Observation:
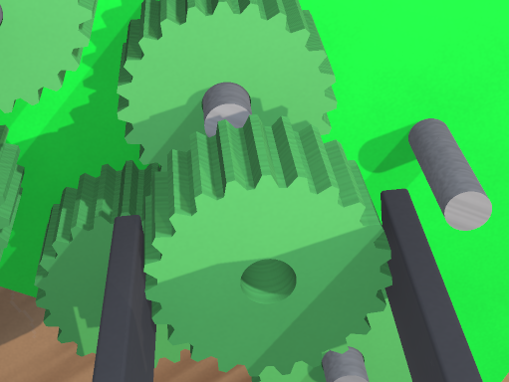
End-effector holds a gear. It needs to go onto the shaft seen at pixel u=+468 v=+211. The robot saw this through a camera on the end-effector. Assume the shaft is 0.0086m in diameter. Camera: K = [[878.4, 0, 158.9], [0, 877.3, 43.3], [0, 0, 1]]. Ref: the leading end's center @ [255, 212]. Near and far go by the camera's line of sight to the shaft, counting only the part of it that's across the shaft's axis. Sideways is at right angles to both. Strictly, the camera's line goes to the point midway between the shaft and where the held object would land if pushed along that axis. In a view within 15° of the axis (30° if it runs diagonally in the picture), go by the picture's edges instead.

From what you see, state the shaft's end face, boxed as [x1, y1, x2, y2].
[444, 191, 491, 230]
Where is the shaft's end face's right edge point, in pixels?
[491, 204]
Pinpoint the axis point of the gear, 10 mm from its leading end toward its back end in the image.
[261, 246]
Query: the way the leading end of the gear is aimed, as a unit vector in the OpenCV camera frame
[-0.01, -0.41, 0.91]
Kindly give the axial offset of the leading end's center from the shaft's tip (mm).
2.0 mm
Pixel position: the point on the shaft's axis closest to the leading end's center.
[471, 217]
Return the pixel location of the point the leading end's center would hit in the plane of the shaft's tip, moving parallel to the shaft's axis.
[254, 206]
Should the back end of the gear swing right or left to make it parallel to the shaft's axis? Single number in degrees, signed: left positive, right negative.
1
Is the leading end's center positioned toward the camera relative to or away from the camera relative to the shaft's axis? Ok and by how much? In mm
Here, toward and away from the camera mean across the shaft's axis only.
toward, 14.4 mm
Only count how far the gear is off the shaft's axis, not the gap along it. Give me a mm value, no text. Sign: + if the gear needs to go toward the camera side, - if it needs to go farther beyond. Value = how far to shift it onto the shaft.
-14.4
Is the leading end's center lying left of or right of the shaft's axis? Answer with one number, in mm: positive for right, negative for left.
-36.3
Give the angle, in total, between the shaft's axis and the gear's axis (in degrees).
1°
